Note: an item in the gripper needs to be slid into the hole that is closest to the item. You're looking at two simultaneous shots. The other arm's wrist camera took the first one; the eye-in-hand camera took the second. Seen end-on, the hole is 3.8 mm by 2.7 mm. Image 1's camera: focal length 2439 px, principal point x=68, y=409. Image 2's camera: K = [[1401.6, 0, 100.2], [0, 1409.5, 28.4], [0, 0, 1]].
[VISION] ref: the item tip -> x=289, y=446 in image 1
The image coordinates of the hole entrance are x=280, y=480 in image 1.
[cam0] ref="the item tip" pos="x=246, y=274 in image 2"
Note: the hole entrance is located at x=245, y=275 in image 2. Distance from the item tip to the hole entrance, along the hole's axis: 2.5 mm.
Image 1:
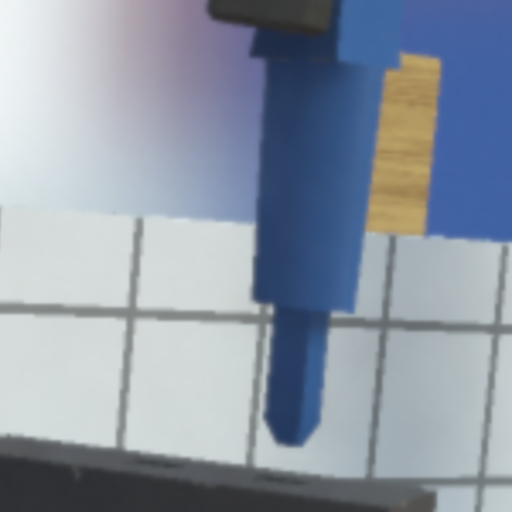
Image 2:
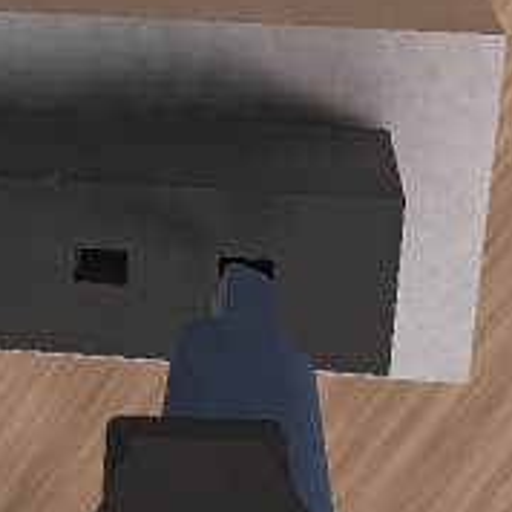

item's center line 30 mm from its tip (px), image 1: x=326, y=46
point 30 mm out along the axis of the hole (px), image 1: x=318, y=78
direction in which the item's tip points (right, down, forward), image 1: [-0.08, 0.99, 0.10]
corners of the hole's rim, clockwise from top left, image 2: x=219, y=256, x=274, y=260, x=272, y=294, x=217, y=290
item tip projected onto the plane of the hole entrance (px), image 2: x=246, y=257
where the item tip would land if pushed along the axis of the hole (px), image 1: x=286, y=478
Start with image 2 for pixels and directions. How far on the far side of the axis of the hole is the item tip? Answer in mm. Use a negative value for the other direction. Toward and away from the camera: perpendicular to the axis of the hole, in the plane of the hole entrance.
-1.4
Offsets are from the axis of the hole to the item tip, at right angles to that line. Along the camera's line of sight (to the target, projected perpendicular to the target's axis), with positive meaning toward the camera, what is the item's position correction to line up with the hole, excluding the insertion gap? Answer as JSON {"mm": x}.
{"mm": -1.4}
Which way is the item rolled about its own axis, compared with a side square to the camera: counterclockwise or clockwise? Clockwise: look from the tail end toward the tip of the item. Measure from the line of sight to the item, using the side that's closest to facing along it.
clockwise
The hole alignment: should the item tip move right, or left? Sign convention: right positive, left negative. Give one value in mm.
0.0
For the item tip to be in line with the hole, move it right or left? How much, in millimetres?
0.0 mm
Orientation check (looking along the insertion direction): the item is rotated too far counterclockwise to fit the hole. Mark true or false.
False
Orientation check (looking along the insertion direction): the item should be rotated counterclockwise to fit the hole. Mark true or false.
True
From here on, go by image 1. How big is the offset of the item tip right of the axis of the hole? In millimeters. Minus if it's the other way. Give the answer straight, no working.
0.4
